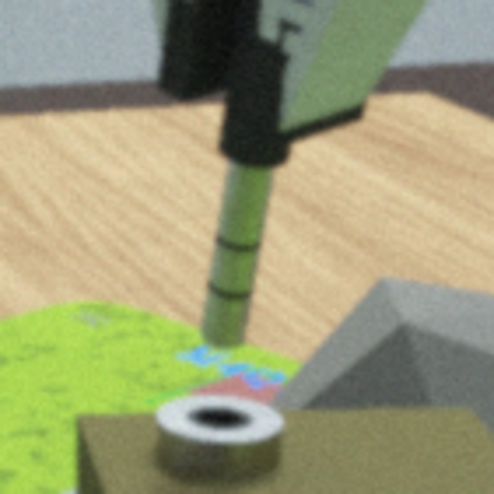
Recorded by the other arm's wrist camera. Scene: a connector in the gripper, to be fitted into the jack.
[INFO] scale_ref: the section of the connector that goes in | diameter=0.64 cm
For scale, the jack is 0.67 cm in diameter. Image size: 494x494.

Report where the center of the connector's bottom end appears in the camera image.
(221, 342)

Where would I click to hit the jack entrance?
(219, 418)

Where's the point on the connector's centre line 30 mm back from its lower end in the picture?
(253, 151)

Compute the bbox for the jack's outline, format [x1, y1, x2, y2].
[195, 409, 244, 427]

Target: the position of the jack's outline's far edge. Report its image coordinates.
(220, 409)

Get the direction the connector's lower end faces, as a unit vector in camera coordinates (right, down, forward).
[-0.05, 0.89, 0.46]

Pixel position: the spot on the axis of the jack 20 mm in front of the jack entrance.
(224, 281)

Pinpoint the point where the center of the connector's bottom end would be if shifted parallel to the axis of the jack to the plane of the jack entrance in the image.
(218, 423)

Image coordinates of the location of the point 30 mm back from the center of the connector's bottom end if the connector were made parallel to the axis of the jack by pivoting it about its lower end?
(227, 130)

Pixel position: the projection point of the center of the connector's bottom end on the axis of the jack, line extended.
(222, 337)

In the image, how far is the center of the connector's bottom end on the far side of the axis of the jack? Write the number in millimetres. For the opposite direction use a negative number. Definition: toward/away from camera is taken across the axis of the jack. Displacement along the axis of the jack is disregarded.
-1.9

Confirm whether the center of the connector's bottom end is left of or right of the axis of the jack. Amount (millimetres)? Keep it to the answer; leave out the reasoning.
left, 0.1 mm

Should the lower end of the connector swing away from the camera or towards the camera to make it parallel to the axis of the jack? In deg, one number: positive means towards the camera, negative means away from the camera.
14

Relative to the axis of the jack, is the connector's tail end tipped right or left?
right
